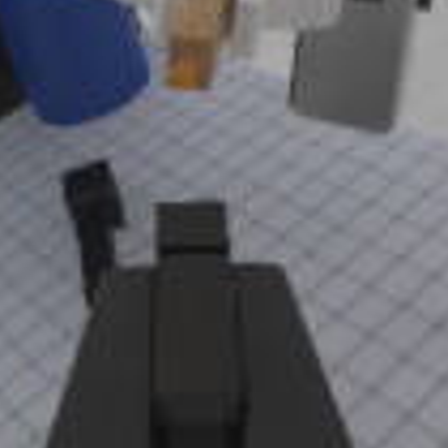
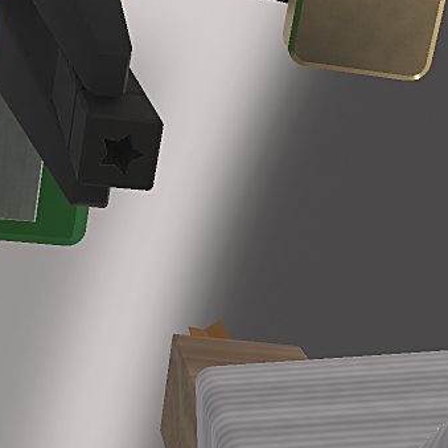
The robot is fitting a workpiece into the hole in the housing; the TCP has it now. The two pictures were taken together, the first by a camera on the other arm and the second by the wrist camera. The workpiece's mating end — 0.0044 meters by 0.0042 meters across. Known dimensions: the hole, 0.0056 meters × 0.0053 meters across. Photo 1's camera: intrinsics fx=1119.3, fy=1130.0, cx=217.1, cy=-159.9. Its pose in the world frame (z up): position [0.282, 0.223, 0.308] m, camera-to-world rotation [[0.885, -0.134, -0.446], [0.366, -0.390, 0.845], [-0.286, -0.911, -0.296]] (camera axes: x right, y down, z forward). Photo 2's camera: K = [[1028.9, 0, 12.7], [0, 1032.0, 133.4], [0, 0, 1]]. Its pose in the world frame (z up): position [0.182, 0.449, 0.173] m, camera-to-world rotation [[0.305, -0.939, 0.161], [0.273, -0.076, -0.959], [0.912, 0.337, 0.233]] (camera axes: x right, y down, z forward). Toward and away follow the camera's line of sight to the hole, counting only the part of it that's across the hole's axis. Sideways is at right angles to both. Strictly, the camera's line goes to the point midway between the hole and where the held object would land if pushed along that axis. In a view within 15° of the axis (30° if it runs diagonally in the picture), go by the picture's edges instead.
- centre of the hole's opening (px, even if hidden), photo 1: [191, 232]
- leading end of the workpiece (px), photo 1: [181, 83]
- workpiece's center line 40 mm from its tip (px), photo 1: [208, 12]
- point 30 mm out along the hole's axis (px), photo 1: [188, 126]
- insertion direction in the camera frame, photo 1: [0.04, 0.23, -0.97]
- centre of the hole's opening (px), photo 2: [120, 153]
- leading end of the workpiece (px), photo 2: [207, 342]
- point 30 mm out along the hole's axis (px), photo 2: [166, 259]
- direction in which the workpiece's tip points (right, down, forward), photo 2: [0.01, -0.17, 0.99]
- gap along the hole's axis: 43.9 mm
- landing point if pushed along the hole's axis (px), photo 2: [126, 161]
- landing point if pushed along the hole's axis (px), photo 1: [184, 226]

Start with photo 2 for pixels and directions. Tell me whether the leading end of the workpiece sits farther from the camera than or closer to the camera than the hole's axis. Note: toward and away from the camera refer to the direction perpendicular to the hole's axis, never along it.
farther

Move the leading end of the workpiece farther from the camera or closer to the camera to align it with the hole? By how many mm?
closer, 1.3 mm

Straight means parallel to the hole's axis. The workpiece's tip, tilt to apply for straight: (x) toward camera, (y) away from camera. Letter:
x

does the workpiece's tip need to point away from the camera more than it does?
no

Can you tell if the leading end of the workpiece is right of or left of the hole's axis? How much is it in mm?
right, 0.3 mm

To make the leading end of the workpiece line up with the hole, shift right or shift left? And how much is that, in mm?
left, 0.3 mm

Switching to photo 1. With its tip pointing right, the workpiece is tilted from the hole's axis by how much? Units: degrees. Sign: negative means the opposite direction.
-8.5

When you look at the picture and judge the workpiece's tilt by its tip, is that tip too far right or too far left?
The tip is too far left.
